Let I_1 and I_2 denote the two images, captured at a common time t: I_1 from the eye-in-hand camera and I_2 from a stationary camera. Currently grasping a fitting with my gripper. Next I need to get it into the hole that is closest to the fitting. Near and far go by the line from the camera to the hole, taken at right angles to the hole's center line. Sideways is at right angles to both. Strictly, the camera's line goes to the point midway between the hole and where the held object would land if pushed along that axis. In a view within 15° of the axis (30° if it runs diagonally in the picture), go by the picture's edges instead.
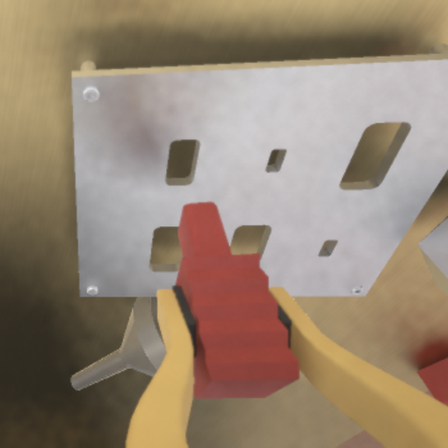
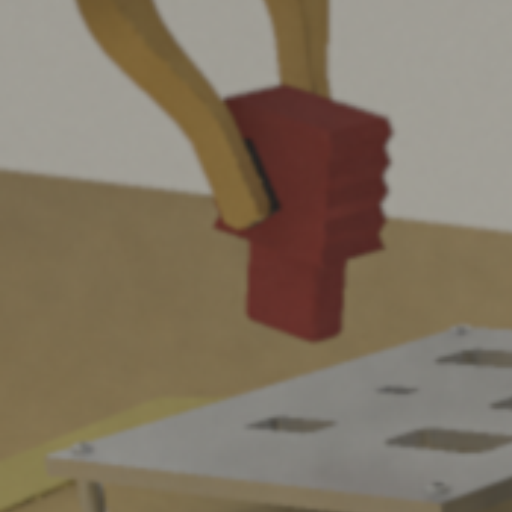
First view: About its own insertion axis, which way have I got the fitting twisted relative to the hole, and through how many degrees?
Counterclockwise, through 4 degrees.

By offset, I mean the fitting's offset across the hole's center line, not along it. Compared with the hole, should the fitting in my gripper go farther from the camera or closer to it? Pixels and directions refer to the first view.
It should go closer to the camera.

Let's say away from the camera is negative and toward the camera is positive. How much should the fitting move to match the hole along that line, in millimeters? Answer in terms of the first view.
+4.2 mm

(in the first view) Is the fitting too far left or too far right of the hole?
left

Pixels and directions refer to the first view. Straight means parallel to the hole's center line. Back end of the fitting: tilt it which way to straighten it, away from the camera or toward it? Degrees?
Toward the camera, 14°

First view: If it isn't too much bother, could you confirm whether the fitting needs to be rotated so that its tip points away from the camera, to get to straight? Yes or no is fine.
Yes

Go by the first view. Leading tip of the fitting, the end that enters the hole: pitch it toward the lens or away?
Away

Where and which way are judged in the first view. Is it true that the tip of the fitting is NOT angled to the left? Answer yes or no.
yes

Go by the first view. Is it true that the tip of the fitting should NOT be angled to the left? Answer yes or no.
no

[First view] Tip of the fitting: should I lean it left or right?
Left.
